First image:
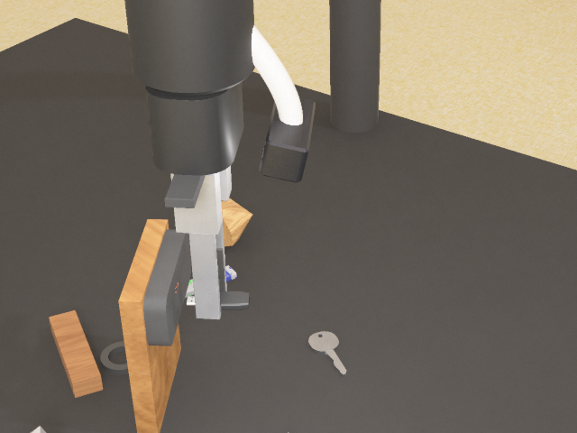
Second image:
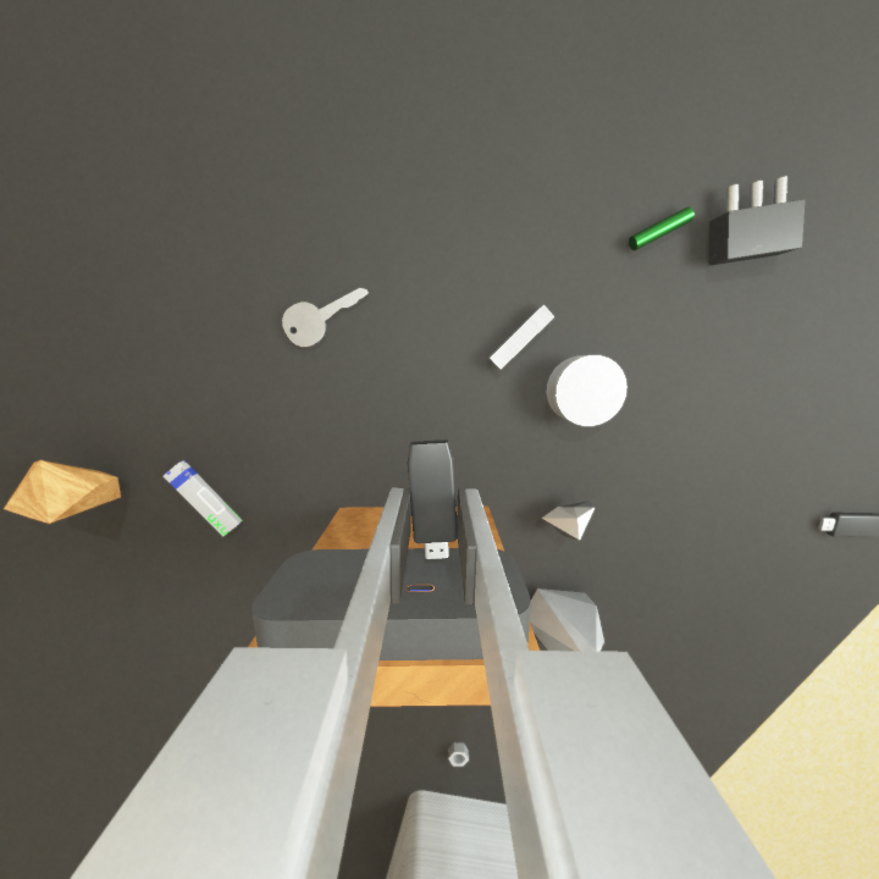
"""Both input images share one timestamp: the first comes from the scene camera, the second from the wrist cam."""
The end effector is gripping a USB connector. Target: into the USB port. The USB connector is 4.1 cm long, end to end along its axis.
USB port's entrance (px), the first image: [176, 287]
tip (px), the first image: [187, 300]
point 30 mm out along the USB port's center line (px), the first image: [221, 288]
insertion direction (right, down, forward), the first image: [-1.00, -0.03, 0.08]
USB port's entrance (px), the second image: [420, 588]
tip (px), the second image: [437, 557]
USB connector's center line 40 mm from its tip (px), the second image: [429, 445]
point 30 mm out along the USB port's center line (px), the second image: [418, 504]
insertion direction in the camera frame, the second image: [0.01, 0.98, 0.22]
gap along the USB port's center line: 0.76 cm
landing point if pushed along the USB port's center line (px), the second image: [437, 576]
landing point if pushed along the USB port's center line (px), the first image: [175, 300]
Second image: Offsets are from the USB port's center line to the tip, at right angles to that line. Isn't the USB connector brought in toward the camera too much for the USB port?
No
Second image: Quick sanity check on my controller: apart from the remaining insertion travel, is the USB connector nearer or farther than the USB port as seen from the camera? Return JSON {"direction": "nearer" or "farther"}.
{"direction": "farther"}
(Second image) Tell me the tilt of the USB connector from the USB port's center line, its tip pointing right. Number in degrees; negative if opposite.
+3
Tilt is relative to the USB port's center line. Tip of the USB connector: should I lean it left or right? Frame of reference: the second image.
Left.
